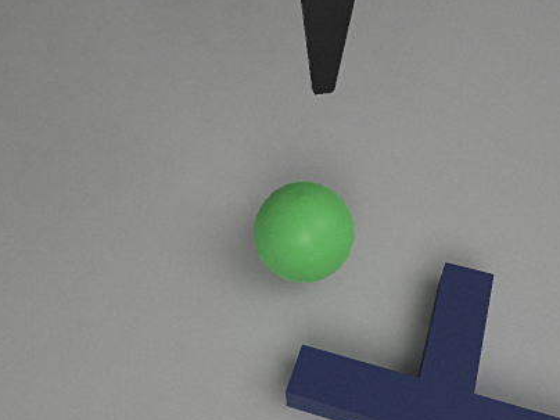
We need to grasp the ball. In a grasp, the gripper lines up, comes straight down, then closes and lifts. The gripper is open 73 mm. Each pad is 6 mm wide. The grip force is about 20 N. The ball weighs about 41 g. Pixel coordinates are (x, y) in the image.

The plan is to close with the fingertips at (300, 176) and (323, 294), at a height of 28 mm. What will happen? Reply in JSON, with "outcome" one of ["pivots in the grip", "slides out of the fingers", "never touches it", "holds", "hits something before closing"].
{"outcome": "holds"}
